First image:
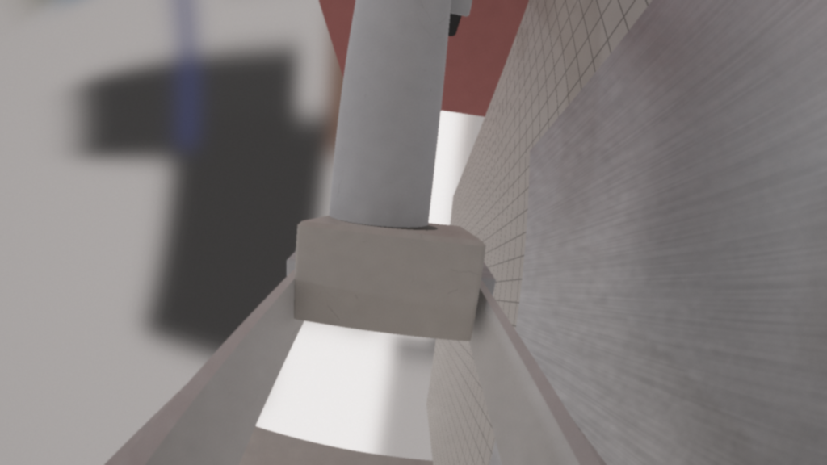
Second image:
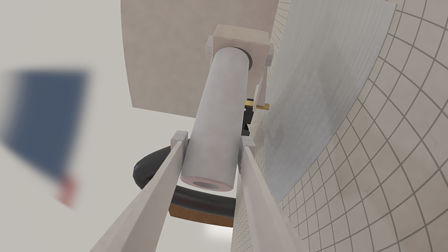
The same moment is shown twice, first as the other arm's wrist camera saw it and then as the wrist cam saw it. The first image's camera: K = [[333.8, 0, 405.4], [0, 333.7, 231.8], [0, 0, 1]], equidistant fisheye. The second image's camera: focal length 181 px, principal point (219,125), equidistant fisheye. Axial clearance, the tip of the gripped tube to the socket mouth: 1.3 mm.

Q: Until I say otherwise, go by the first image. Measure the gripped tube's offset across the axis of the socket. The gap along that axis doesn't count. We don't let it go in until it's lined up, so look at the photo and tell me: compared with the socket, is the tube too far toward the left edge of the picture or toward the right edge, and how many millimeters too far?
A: Toward the left edge, 3 mm

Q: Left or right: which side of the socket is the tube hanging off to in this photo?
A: left

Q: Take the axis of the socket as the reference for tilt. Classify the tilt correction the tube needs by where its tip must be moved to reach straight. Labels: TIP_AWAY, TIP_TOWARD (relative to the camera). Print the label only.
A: TIP_TOWARD

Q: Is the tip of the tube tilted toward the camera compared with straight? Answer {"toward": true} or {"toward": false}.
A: {"toward": false}

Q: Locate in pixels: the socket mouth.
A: (387,222)

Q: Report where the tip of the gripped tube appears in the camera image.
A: (378,218)

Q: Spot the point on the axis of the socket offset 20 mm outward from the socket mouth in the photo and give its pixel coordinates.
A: (393,169)

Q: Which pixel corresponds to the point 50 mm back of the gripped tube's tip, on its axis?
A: (392,87)

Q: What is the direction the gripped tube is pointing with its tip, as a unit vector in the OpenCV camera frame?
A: [-0.10, 0.98, 0.16]

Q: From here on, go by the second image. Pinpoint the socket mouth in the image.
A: (234,62)

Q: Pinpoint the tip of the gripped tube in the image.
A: (231,61)

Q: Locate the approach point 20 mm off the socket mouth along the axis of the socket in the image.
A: (232,73)

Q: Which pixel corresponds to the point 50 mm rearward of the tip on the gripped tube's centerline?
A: (224,97)

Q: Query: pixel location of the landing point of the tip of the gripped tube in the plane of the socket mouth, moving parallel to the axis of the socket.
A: (231,60)

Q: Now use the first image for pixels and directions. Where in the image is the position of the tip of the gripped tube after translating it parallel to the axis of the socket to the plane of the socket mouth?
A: (378,221)
